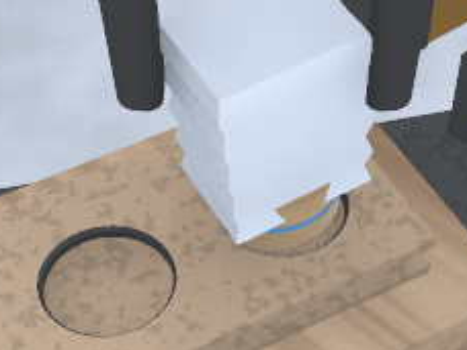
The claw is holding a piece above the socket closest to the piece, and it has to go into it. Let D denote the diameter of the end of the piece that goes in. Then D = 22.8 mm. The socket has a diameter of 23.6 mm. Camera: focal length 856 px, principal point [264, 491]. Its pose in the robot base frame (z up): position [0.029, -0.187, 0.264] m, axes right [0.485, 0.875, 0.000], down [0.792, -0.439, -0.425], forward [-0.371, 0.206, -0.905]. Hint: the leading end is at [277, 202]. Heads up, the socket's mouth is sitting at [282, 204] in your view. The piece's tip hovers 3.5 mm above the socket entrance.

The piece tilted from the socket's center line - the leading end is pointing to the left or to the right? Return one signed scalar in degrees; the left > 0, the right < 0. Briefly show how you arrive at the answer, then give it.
Leading end at [277, 202]
30 mm back along its center line: [264, 58]
If it were straight, that would be at [279, 57]
The difference has a component of 15.6 px to the left
At about 6.61 px/mm, that's 15.6 / 6.61 = 2.4 mm
Its top leans asin(2.4 / 30) = 5° that way, so its leading end points to the right
=> -5
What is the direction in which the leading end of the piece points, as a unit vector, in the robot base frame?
[0.03, 0.07, -1.00]
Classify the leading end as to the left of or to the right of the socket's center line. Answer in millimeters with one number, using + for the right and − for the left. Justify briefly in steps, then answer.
Leading end at [277, 202], socket at [282, 204]
Gap along the axis ≈ 3.5 mm
Pushed straight in, it lands at [276, 215]
Its miss has a component of 5.6 px to the left
Scale that way ≈ 5.34 px/mm
Offset = 5.6 / 5.34 = 1.0 mm
=> -1.0
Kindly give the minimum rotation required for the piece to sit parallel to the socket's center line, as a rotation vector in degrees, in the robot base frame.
[-4, 2, 0]
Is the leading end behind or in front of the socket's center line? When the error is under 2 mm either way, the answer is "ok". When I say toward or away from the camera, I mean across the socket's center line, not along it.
in front
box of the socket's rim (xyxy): [220, 158, 345, 253]
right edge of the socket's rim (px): [345, 205]
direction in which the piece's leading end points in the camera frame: [0.08, 0.42, 0.91]
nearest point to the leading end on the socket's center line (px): [283, 190]
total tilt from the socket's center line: 5 degrees
